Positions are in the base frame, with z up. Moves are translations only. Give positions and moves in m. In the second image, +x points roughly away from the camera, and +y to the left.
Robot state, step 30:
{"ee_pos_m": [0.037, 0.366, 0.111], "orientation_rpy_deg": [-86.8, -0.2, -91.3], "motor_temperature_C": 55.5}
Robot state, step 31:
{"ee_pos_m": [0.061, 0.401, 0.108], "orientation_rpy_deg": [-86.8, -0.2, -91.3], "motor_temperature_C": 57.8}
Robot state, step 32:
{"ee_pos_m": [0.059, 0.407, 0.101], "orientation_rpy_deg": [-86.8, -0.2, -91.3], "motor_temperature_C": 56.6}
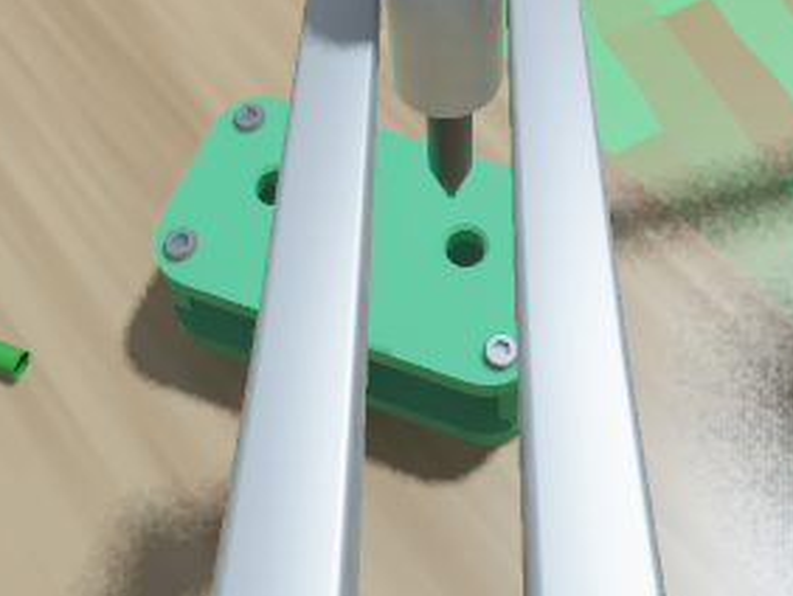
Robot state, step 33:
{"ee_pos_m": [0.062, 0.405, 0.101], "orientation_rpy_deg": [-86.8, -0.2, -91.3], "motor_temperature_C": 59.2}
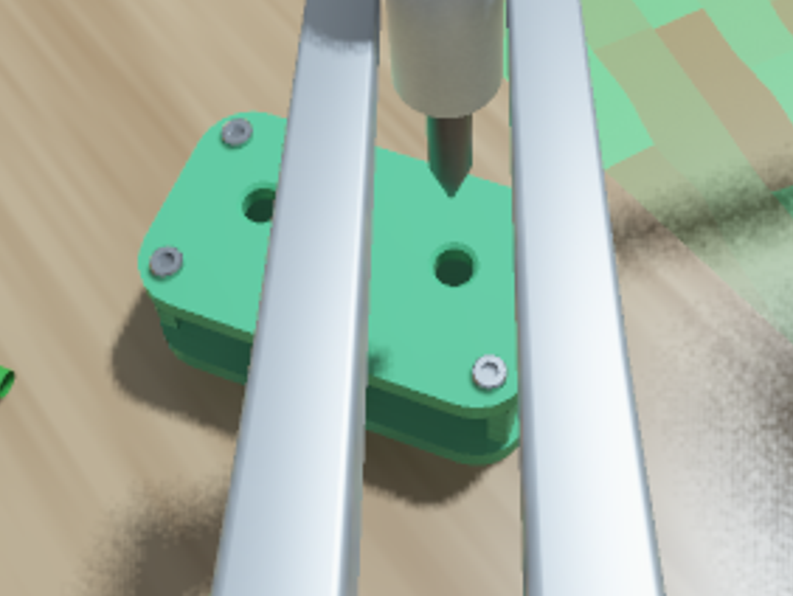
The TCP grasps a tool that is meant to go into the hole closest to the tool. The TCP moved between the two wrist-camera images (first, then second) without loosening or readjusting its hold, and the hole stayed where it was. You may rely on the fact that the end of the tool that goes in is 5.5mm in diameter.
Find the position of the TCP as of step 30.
[0.037, 0.366, 0.111]
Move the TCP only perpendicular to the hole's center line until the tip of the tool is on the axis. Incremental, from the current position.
[0.006, 0.000, 0.000]
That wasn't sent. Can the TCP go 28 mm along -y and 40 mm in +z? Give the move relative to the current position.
[0.000, -0.028, 0.040]
